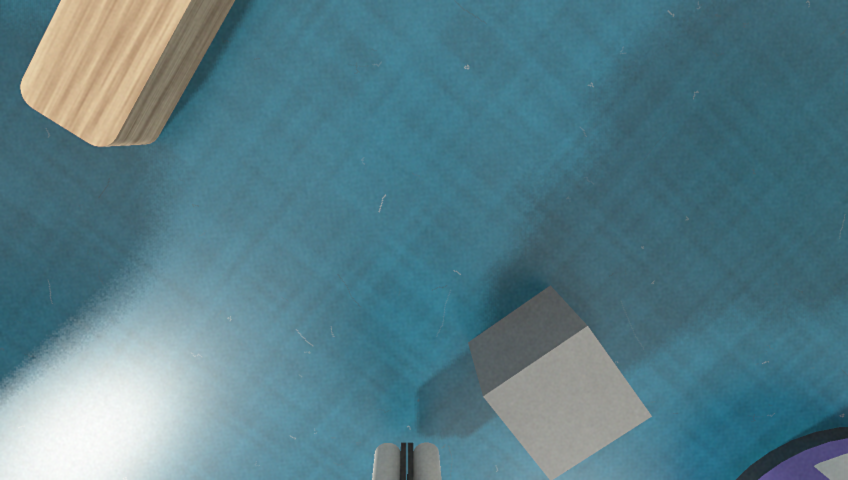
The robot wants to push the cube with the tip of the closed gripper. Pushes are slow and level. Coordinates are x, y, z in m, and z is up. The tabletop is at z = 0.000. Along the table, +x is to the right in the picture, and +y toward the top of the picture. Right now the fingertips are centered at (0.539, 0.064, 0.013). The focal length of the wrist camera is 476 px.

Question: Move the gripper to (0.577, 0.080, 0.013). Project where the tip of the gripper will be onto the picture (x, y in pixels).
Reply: (550, 414)

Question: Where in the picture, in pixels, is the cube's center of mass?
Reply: (550, 375)

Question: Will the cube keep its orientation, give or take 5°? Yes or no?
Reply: No
